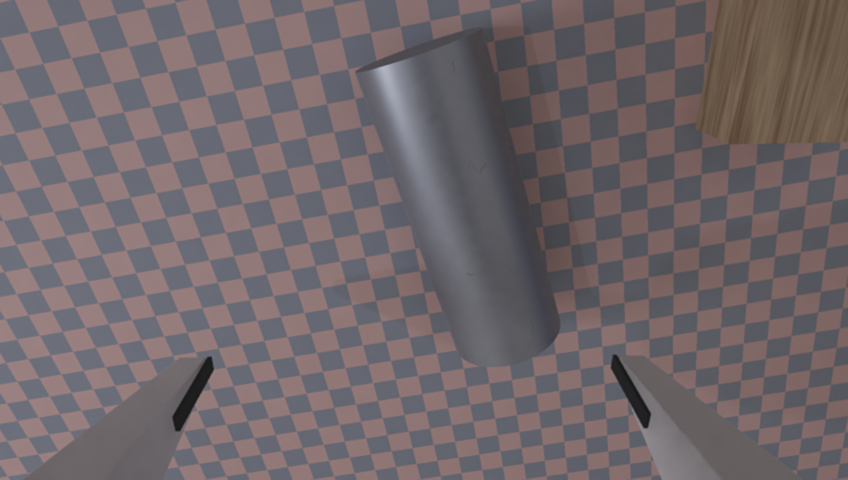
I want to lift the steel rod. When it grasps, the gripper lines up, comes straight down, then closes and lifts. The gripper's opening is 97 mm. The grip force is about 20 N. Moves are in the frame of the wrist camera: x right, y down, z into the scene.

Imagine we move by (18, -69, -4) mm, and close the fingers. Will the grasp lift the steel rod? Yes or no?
No
